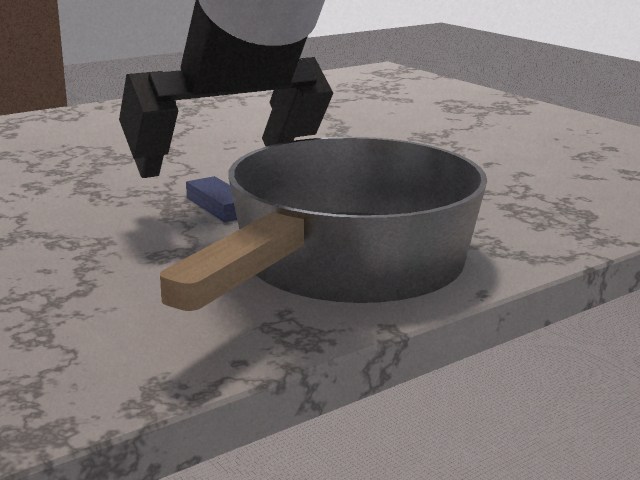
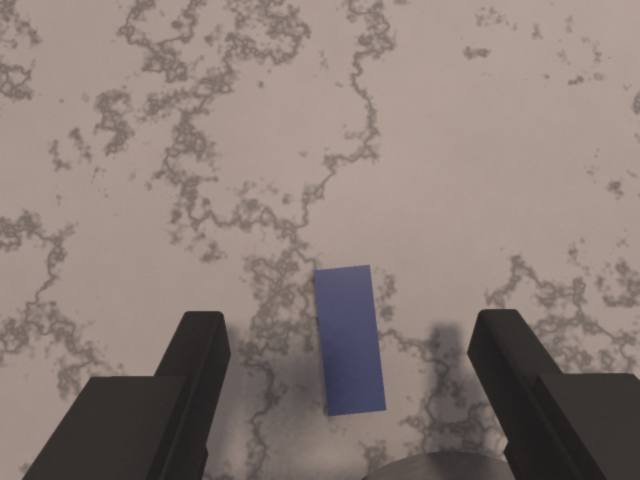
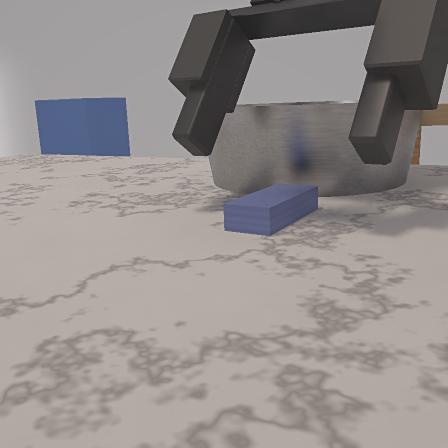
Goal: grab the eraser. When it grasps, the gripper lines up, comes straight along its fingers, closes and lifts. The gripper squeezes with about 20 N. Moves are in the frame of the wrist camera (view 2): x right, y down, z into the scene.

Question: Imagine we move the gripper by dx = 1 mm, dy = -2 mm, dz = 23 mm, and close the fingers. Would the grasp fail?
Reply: No.
